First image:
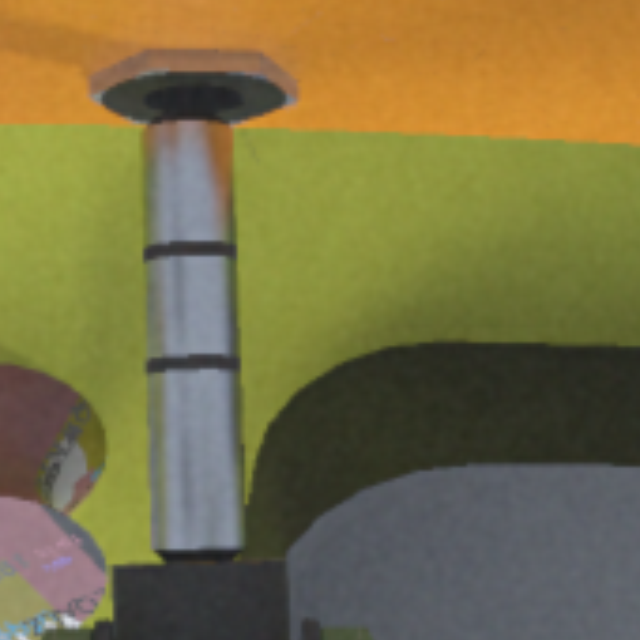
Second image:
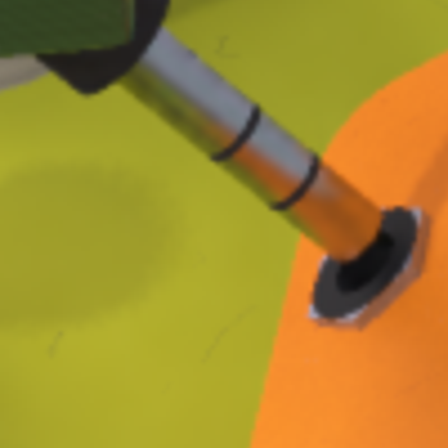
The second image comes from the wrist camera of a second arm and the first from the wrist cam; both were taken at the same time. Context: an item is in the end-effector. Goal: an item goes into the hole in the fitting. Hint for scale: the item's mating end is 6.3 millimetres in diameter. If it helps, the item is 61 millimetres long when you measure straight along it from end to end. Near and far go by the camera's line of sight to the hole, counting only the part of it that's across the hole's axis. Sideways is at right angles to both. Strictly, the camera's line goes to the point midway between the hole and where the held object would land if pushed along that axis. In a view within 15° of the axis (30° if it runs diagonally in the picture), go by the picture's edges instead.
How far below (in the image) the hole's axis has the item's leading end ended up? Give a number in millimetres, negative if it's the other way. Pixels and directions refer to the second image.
-2
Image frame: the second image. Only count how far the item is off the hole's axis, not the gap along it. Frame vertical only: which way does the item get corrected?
Toward the bottom
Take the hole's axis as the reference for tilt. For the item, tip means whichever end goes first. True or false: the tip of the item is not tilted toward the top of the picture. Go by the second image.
False
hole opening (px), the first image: (194, 99)
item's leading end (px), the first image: (186, 118)
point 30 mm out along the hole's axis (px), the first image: (199, 535)
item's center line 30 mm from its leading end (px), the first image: (199, 562)
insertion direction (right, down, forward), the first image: [-0.01, -1.00, 0.05]
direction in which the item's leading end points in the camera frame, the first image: [-0.03, -1.00, 0.01]
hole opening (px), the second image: (364, 262)
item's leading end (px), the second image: (364, 239)
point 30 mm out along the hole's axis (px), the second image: (134, 54)
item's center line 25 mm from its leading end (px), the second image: (164, 75)
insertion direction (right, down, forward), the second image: [0.61, 0.56, 0.56]
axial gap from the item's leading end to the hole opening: 2 mm
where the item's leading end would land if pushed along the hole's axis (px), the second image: (377, 251)
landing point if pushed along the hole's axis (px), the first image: (185, 93)
